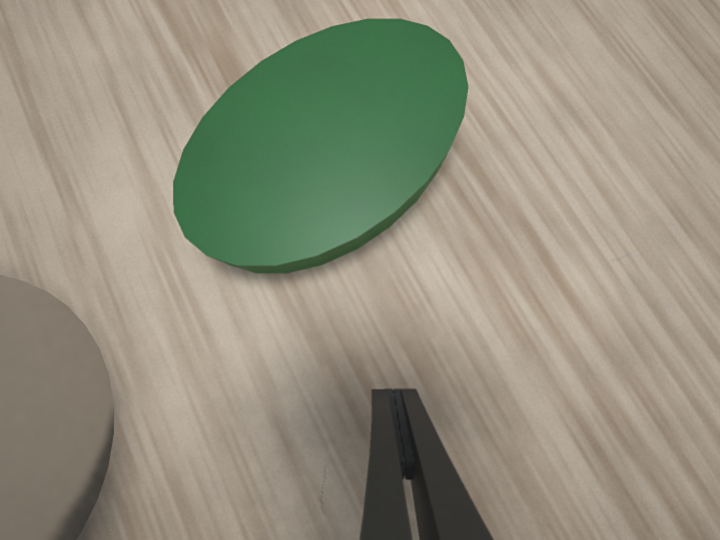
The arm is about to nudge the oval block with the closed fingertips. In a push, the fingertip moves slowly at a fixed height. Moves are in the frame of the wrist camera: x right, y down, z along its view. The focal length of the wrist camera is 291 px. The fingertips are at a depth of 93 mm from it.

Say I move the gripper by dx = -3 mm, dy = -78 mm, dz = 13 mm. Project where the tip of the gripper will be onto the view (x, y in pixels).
[380, 165]

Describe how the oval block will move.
It slides, and turns counterclockwise by about 15° (seen from above).
